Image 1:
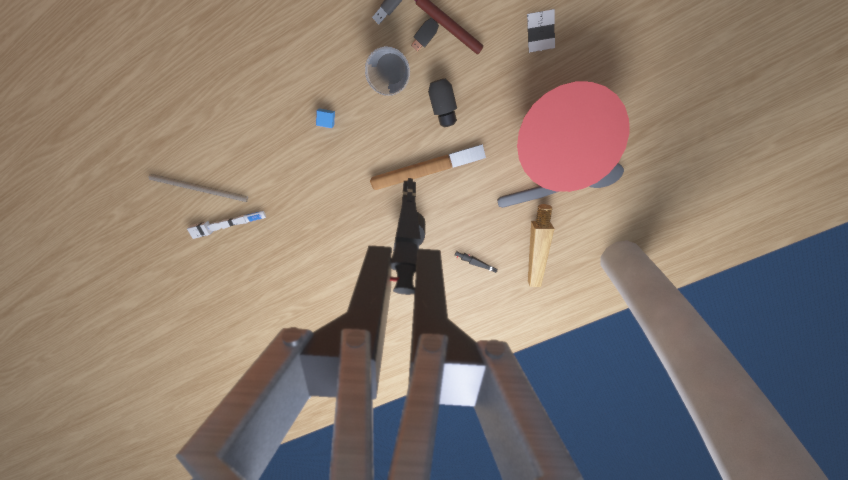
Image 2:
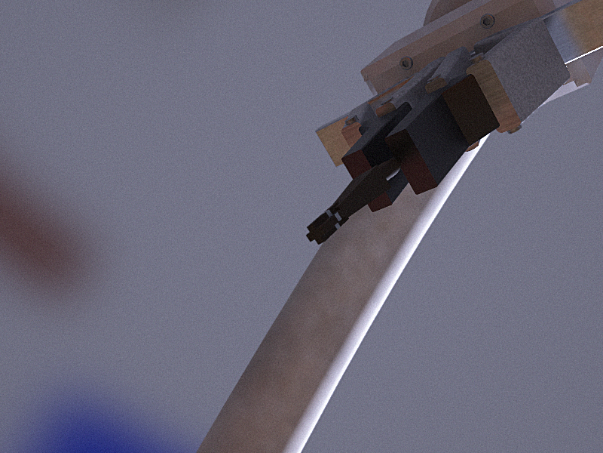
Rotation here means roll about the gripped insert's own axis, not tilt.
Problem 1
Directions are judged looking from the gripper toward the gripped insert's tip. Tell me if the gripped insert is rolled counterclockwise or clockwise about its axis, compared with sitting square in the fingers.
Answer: clockwise
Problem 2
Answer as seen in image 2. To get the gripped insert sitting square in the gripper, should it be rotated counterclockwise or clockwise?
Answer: clockwise
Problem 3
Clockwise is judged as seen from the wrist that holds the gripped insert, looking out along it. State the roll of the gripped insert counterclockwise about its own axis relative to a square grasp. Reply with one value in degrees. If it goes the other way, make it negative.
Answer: -6
